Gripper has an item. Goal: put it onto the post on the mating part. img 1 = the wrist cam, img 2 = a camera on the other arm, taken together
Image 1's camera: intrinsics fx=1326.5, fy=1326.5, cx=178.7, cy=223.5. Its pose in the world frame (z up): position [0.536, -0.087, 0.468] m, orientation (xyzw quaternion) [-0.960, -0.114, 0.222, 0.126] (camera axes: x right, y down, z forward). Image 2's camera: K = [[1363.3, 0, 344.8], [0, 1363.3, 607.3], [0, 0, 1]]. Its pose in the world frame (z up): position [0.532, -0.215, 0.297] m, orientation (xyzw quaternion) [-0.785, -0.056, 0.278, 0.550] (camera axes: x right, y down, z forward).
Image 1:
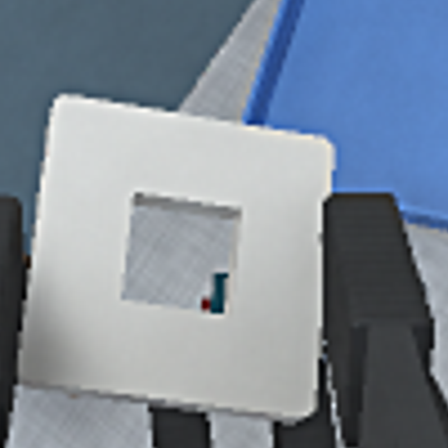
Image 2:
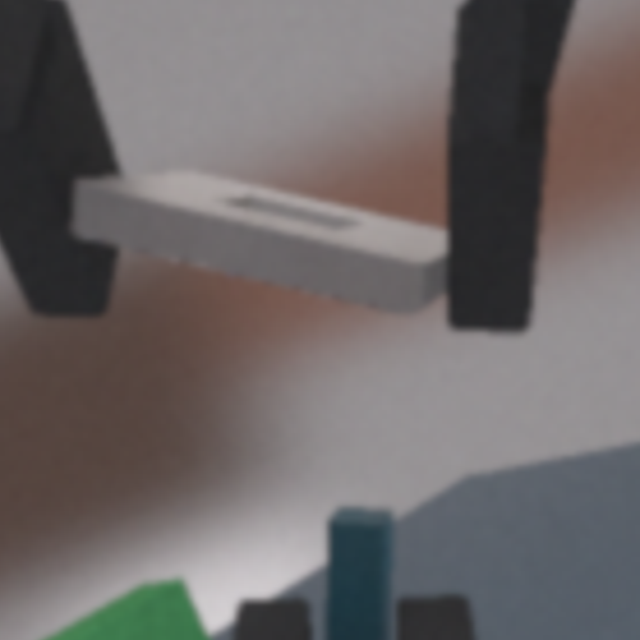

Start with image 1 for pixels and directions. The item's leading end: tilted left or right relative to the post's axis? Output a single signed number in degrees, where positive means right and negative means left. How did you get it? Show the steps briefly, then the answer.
Leading end at [175, 263]
10 mm back along its center line: [187, 246]
If it were straight, that would be at [174, 245]
The difference has a component of 13.1 px right
At about 7.2 px/mm, that's 13.1 / 7.2 = 1.8 mm
Its back end leans asin(1.8 / 10) = 10° that way, so its leading end points left
Answer: -10

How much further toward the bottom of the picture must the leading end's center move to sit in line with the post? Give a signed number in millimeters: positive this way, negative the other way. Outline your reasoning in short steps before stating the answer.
Leading end at [175, 263], post at [235, 296]
Gap along the axis ≈ 34.3 mm
Pushed straight on, it lands at [175, 316]
Its miss has a component of 19.6 px toward the bottom of the picture
Scale that way ≈ 5.7 px/mm
Offset = 19.6 / 5.7 = 3.4 mm
Answer: -3.4

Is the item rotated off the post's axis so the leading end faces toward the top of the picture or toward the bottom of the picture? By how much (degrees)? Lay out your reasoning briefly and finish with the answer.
Leading end at [175, 263]
10 mm back along its center line: [187, 246]
If it were straight, that would be at [174, 245]
The difference has a component of 0.6 px toward the bottom of the picture
At about 6.93 px/mm, that's 0.6 / 6.93 = 0.1 mm
Its back end leans asin(0.1 / 10) = 1° that way, so its leading end points toward the top of the picture
Answer: up, 1 deg

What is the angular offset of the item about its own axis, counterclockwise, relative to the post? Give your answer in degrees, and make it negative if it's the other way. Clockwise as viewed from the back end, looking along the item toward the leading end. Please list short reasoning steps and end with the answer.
Across its leading end, its midline runs from [32, 242] to [313, 284]
Matched to the post, that would run from [31, 245] to [313, 281]
So it's rolled about 1° clockwise
Answer: -1

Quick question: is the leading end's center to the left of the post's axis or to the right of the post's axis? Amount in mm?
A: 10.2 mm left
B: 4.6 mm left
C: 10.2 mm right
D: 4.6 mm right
A

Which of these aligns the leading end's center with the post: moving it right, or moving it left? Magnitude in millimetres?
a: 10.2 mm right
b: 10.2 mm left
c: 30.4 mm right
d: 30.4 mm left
a

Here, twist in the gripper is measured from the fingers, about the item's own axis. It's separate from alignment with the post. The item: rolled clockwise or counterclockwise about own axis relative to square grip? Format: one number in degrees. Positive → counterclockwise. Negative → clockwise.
-6
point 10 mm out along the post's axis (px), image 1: [237, 282]
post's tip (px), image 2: [361, 515]
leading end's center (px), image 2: [284, 259]
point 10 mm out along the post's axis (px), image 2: [362, 444]
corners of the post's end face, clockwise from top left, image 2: [339, 505], [394, 509], [384, 525], [326, 520]
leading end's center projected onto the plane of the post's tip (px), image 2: [283, 518]

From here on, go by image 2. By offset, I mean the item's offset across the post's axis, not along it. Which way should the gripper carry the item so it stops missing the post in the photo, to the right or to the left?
It should carry it to the right.
